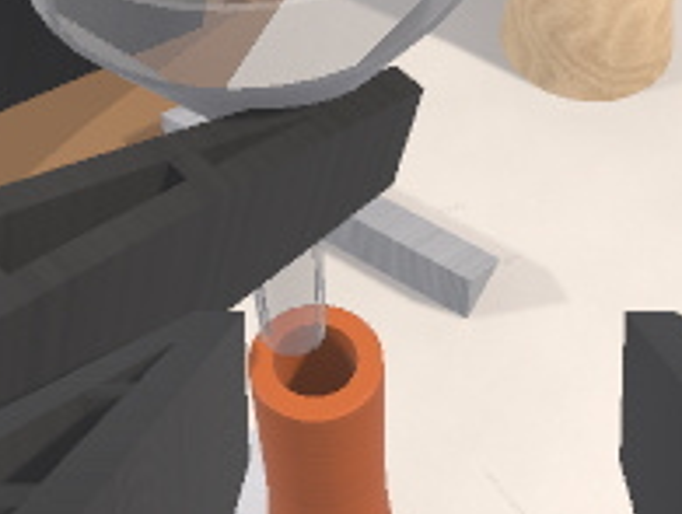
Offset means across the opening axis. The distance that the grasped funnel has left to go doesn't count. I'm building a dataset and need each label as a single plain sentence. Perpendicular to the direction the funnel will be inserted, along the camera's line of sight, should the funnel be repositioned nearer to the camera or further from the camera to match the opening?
It should be repositioned further from the camera.
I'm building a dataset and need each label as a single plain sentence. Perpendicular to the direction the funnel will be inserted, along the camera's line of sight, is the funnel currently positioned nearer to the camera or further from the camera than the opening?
It is positioned nearer to the camera.
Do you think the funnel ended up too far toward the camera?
Yes
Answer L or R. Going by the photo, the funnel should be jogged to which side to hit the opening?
R
